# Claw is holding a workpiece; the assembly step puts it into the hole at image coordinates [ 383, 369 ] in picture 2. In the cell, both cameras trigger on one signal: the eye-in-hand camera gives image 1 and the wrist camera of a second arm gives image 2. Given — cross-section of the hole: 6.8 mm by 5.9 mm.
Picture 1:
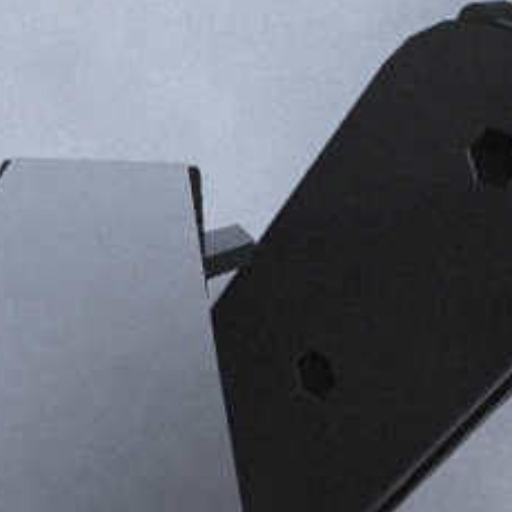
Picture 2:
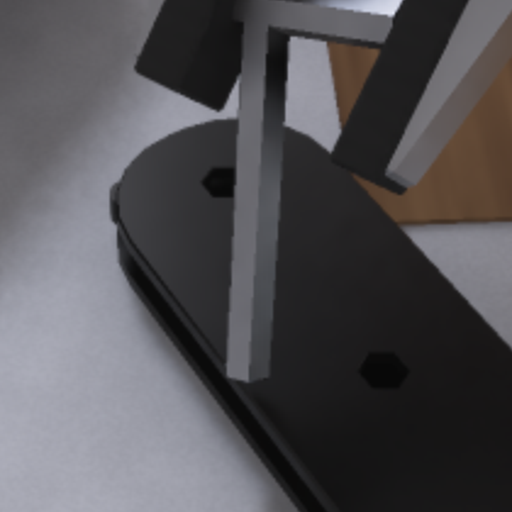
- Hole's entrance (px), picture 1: (313, 374)
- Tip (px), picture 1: (234, 246)
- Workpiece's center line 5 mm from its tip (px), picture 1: (220, 250)
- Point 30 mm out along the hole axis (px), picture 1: (137, 437)
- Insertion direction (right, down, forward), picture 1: [0.77, -0.17, 0.62]
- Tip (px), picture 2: (247, 373)
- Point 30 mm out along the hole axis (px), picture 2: (411, 215)
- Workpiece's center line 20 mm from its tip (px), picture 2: (255, 230)
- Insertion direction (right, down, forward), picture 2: [0.04, 0.61, 0.79]
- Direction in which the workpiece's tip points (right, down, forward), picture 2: [0.00, 0.90, 0.44]
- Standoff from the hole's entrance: 4.1 mm
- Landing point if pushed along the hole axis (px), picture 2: (245, 392)
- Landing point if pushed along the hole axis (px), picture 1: (256, 240)
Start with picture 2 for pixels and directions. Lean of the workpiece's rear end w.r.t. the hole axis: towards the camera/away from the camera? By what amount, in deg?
26° away
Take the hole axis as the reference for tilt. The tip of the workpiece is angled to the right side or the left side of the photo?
It is angled to the right side.
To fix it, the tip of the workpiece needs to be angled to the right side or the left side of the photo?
It needs to be angled to the left side.
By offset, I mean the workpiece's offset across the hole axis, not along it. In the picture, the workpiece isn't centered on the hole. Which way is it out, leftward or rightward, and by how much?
Leftward, 17.7 mm
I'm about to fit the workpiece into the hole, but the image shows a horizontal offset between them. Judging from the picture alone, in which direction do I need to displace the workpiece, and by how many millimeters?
Right, 17.7 mm.
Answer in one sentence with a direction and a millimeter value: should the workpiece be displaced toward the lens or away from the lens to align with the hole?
It should be displaced 6.6 mm away from the lens.
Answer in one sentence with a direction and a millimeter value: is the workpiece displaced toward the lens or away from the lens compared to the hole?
It is displaced 6.6 mm toward the lens.
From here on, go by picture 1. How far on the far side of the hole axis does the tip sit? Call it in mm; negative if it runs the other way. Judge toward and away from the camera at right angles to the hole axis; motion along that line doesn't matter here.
2.7
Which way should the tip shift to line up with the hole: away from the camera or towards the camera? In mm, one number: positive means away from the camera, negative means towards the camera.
-2.7
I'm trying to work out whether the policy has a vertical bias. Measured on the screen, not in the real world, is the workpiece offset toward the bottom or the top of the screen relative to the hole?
Top
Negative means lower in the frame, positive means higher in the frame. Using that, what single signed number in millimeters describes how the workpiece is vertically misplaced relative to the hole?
+18.7 mm
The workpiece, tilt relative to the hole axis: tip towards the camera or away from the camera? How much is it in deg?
26° away
